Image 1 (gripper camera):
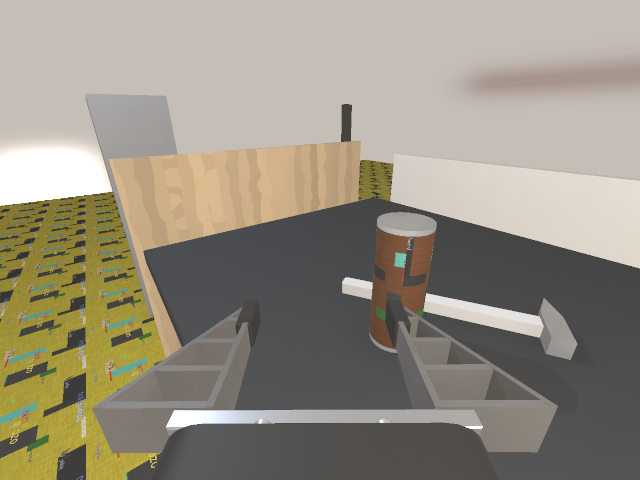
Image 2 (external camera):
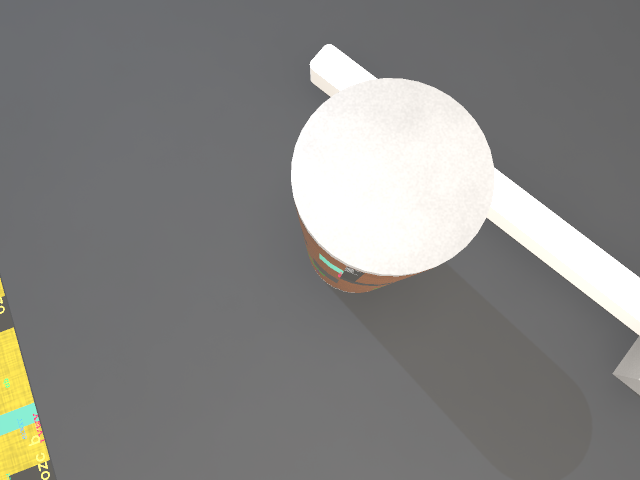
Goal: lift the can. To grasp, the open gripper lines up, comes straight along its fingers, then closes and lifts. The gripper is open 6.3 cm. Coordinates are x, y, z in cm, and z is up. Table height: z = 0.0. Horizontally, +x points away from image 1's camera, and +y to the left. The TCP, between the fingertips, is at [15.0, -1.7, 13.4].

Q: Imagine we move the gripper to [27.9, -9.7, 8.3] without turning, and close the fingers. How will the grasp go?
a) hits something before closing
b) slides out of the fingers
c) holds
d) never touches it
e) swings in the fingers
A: c

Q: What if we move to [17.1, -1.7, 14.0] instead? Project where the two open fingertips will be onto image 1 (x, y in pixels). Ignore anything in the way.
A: [266, 278] and [378, 277]

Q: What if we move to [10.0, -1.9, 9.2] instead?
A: [251, 473] and [408, 473]

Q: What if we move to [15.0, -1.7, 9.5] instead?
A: [266, 369] and [380, 368]

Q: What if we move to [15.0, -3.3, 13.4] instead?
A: [292, 311] and [418, 310]

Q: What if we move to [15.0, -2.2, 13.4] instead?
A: [269, 311] and [395, 310]

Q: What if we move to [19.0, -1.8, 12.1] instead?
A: [275, 289] and [372, 288]

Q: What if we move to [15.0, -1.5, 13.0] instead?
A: [256, 318] and [380, 317]
